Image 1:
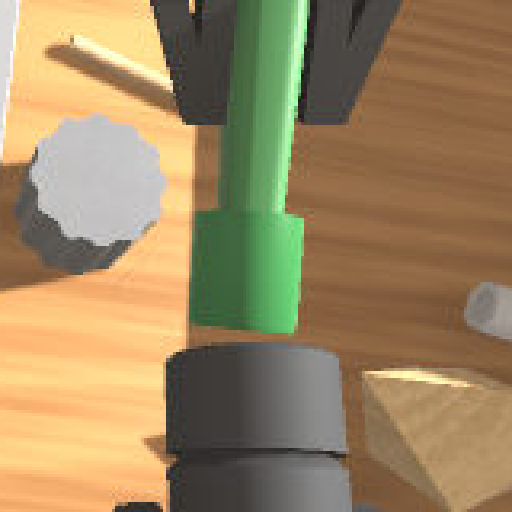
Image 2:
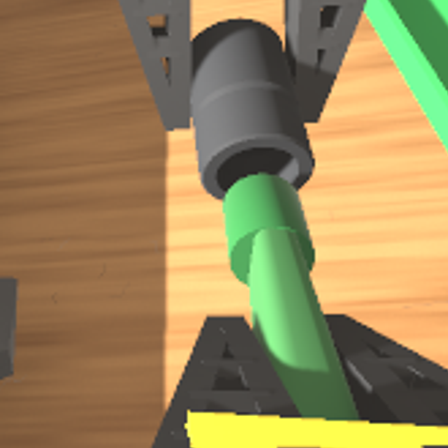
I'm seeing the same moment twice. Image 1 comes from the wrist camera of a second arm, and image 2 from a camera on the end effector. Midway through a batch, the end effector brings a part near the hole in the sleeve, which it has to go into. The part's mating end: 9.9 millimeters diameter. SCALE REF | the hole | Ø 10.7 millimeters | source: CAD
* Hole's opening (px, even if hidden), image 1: x=249, y=358
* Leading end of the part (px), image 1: x=240, y=328
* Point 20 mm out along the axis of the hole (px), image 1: x=239, y=152
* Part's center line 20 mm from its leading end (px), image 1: x=256, y=113
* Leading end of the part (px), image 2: x=260, y=203
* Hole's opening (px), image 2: x=257, y=174
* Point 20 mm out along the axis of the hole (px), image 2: x=285, y=317
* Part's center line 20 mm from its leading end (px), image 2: x=284, y=324
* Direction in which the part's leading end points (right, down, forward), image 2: [0.06, -0.50, 0.86]
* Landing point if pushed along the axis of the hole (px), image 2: x=257, y=183
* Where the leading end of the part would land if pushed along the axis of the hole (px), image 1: x=241, y=362
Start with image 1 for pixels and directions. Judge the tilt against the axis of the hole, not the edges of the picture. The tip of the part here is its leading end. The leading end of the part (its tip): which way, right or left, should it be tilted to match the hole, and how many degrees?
Right, 7°
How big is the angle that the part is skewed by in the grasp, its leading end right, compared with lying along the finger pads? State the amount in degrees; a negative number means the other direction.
-4
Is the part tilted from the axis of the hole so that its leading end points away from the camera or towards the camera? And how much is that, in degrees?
14° away
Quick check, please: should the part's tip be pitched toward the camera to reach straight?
Yes
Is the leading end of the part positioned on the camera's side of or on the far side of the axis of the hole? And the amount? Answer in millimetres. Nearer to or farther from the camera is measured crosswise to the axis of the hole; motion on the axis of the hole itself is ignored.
2.0 mm to the far side
